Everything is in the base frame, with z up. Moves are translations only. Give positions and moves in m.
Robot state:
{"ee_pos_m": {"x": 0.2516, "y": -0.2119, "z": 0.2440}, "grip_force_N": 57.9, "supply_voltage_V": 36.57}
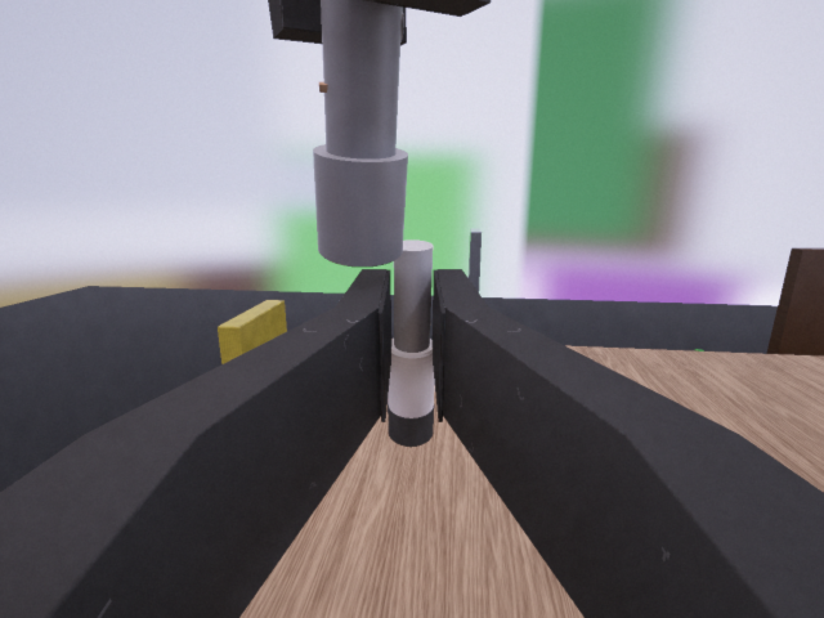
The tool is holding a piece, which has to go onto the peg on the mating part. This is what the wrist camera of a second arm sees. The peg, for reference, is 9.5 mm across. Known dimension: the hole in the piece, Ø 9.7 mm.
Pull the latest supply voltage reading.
36.57 V
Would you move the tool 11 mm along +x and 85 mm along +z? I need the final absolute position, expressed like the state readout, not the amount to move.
{"x": 0.2626, "y": -0.2119, "z": 0.3290}
